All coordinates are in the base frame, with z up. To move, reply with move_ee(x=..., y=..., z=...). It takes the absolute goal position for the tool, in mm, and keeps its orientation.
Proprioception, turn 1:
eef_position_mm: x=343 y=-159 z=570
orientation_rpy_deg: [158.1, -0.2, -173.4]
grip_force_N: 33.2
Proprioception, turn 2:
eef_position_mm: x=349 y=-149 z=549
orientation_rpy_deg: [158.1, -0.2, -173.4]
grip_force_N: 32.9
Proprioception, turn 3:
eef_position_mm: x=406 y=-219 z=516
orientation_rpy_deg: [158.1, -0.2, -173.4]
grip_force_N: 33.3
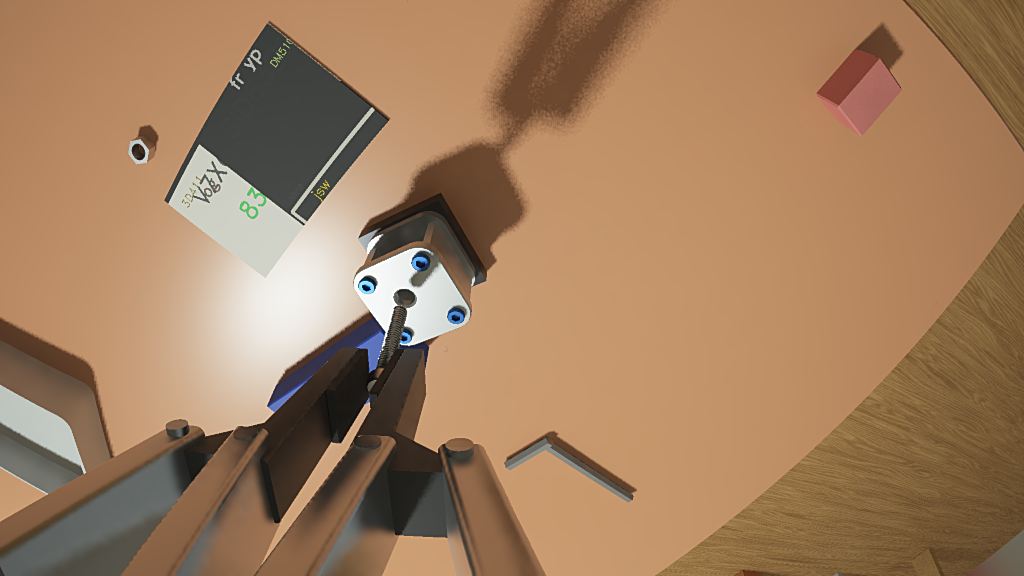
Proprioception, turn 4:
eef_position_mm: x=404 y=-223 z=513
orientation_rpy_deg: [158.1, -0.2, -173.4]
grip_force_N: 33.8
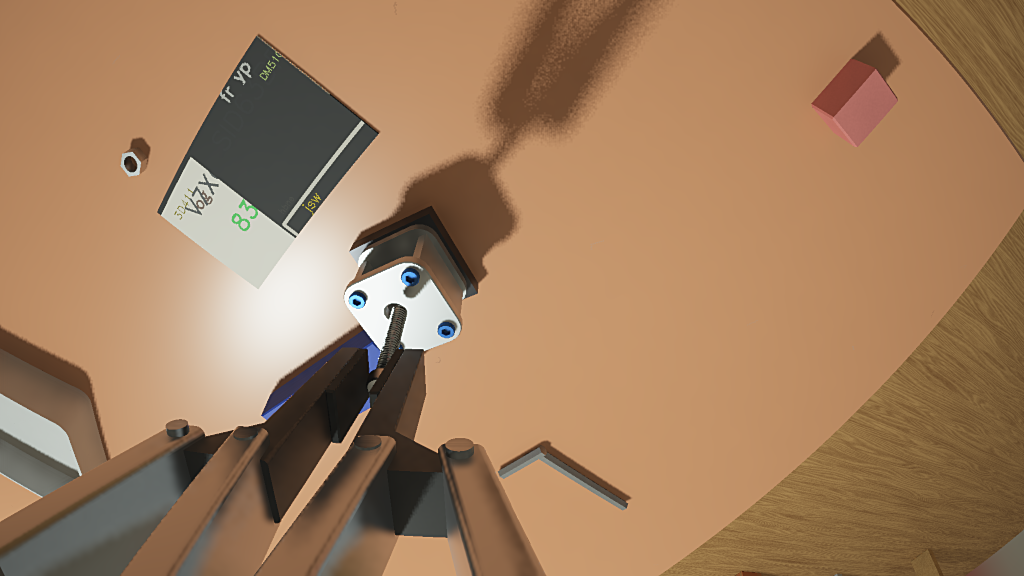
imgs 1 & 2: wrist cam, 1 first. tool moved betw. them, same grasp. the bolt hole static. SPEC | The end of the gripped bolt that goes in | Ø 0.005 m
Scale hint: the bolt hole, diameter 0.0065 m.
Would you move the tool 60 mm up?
move_ee(x=404, y=-223, z=573)
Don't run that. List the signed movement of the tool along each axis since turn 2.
x=55 y=-74 z=-36
